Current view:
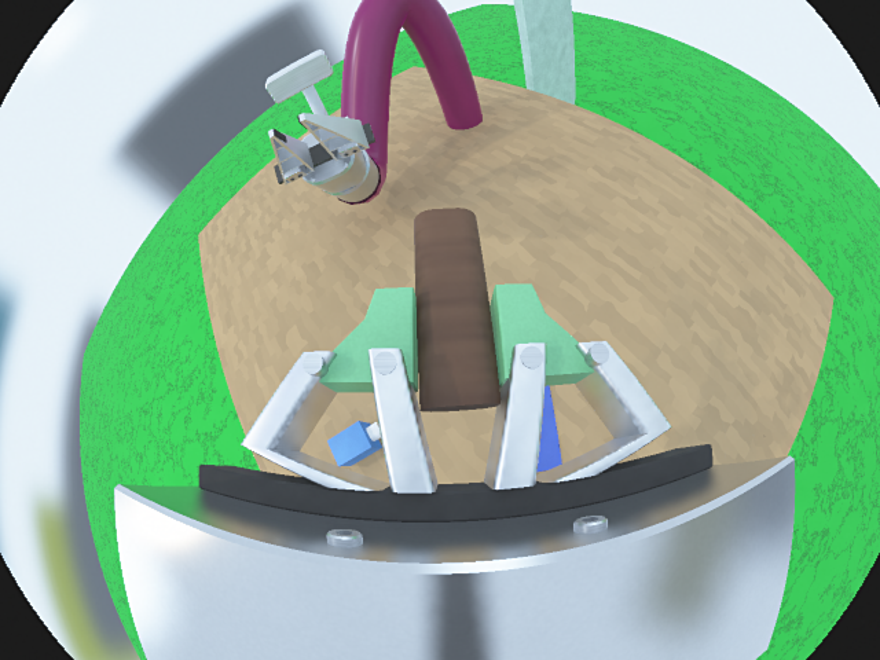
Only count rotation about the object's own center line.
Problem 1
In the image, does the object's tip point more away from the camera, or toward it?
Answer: away
